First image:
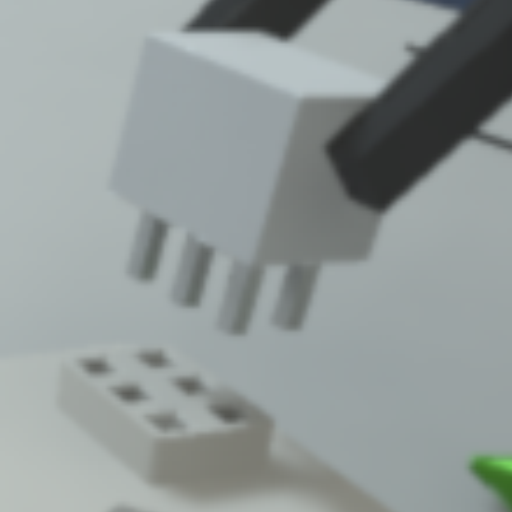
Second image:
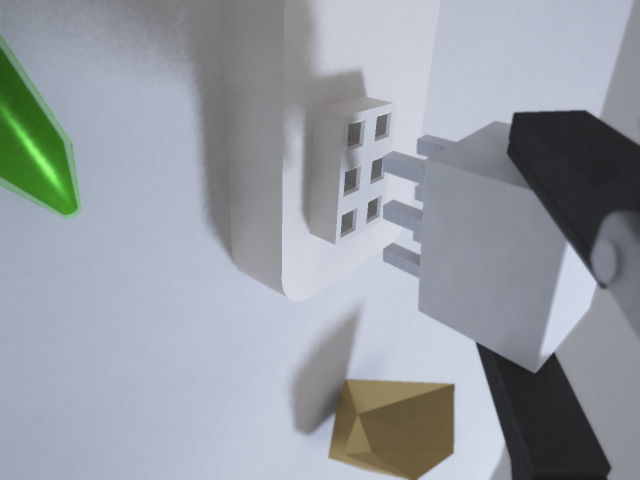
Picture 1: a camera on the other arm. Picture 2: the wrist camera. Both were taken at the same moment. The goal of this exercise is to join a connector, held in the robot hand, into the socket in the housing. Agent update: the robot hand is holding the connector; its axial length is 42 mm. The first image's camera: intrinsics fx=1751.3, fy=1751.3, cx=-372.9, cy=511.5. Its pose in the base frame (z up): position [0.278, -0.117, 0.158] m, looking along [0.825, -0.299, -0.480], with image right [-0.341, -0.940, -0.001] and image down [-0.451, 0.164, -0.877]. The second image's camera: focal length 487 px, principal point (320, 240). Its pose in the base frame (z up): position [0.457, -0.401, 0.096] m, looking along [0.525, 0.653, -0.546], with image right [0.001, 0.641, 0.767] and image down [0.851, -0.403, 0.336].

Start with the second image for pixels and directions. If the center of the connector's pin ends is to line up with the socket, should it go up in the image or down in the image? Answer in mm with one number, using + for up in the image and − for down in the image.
3
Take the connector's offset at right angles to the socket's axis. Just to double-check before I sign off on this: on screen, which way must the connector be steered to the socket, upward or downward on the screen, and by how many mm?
Upward, 3 mm
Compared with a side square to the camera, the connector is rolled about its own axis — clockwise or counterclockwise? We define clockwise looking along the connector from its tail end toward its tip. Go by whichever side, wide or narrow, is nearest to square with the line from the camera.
Counterclockwise
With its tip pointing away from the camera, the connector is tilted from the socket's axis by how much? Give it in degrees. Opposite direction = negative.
6
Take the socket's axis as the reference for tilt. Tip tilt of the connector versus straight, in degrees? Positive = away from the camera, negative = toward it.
+6°
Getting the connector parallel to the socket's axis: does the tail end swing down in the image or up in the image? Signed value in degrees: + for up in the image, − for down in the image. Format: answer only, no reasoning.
1
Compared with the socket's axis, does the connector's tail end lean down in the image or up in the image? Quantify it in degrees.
Down, 1°
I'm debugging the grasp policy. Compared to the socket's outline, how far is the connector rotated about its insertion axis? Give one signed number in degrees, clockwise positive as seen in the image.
-8°
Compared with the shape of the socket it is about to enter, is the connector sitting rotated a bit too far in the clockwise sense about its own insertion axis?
No
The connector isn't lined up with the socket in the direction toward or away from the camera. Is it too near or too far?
Too near
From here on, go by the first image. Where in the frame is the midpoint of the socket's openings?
(164, 388)
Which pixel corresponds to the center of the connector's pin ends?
(210, 301)
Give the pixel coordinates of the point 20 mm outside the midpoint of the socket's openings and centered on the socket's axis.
(181, 282)
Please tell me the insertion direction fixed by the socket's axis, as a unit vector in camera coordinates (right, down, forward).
[0.00, 0.88, 0.48]
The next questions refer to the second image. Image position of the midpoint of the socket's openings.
(365, 175)
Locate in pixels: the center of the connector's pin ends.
(404, 199)
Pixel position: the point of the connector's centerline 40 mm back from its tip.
(576, 263)
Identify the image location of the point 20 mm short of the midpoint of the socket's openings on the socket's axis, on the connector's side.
(433, 196)
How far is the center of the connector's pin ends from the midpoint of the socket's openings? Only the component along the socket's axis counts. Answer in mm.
16 mm
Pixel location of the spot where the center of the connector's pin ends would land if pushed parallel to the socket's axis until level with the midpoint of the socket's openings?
(351, 181)
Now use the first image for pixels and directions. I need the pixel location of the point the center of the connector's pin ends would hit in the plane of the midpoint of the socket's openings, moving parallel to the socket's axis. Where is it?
(196, 384)
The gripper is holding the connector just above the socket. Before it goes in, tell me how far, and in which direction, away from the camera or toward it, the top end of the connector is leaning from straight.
2 degrees, away from the camera
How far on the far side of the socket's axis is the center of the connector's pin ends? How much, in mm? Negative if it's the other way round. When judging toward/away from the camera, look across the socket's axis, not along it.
4
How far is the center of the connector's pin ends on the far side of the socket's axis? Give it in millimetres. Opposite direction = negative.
4
